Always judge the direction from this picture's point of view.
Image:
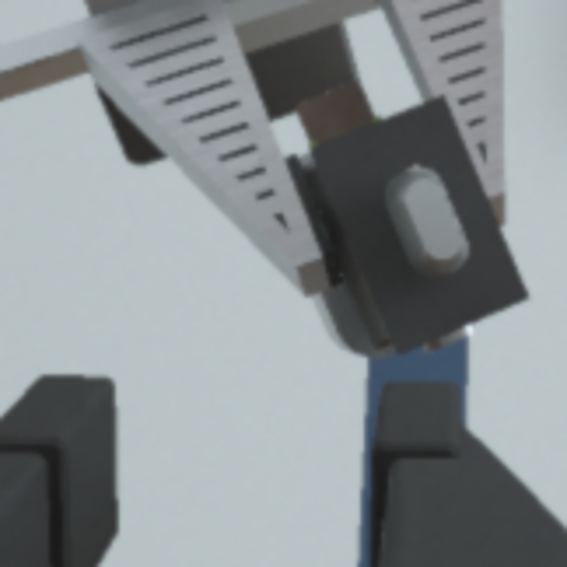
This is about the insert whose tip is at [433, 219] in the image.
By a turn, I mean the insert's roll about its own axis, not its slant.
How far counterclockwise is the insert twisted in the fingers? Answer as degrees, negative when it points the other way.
3
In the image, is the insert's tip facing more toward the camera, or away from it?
Toward
